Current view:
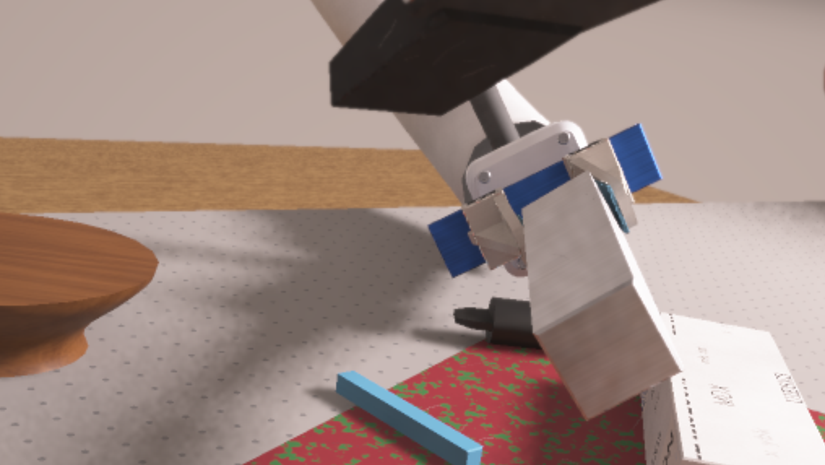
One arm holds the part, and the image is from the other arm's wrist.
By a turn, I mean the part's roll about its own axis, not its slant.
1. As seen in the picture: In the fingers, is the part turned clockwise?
No
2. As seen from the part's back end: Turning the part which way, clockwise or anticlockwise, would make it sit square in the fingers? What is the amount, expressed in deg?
Anticlockwise, 6 degrees
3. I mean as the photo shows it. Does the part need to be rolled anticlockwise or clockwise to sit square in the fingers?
Clockwise
